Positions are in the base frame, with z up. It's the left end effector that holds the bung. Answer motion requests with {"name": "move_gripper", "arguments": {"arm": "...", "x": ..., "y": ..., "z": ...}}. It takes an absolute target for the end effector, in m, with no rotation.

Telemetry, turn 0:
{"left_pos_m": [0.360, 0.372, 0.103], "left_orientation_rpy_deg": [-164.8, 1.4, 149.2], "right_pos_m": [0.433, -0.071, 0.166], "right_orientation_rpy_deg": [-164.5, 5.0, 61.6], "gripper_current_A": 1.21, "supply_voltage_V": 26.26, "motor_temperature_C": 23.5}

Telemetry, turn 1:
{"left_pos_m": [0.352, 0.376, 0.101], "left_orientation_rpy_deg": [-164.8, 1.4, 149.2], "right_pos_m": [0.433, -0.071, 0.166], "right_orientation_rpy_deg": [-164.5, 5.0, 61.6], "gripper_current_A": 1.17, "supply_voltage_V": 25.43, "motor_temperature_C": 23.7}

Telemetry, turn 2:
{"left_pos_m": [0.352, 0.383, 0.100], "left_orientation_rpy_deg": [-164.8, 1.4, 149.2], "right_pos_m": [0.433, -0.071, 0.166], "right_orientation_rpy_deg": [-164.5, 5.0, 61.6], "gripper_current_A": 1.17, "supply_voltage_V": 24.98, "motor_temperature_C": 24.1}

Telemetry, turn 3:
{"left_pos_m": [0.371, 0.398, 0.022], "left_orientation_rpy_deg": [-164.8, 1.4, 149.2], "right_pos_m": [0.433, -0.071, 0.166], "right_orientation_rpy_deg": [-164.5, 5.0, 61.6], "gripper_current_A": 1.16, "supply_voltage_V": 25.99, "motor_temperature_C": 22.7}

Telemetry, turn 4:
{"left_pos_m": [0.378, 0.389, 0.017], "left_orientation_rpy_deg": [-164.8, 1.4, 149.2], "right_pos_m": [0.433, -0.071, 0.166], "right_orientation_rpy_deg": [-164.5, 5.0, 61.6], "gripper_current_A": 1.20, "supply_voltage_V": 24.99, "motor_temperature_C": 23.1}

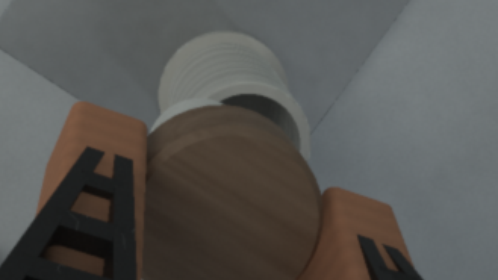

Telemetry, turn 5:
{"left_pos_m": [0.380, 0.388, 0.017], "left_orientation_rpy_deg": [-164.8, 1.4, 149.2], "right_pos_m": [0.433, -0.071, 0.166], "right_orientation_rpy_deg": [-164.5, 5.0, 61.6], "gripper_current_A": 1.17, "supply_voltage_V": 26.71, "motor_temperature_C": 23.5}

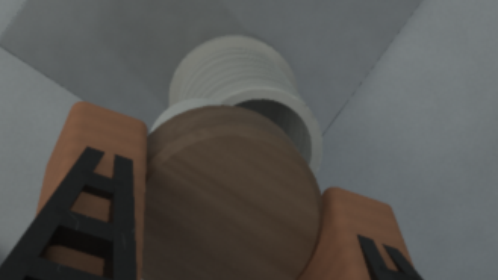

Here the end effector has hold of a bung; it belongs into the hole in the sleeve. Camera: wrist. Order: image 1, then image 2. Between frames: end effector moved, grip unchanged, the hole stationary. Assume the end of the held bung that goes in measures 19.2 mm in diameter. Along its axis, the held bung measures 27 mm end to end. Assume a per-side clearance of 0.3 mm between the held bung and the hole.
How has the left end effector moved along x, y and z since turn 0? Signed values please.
[0.020, 0.016, -0.086]

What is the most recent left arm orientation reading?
[-164.8, 1.4, 149.2]
